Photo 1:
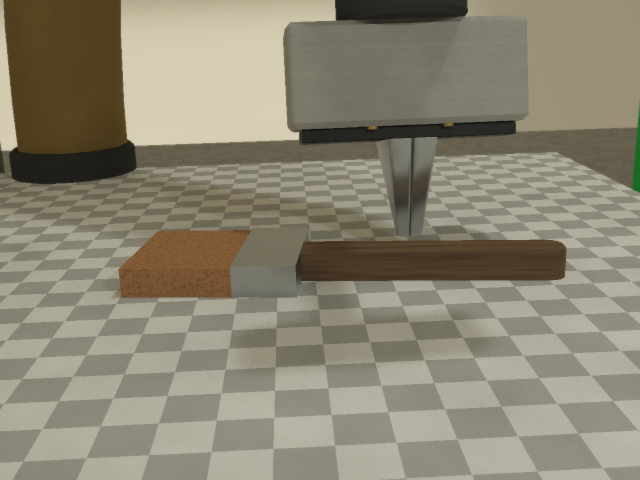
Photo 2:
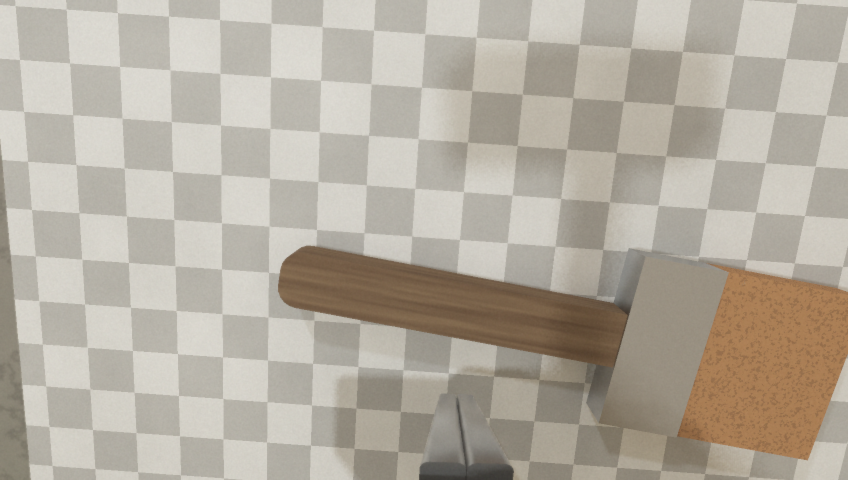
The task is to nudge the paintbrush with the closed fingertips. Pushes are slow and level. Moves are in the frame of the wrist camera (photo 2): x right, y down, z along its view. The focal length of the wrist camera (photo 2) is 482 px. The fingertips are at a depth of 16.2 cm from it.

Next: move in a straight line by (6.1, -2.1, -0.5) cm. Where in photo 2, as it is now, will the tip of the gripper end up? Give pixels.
(644, 338)

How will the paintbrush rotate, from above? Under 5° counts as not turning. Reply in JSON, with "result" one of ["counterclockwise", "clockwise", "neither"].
{"result": "neither"}
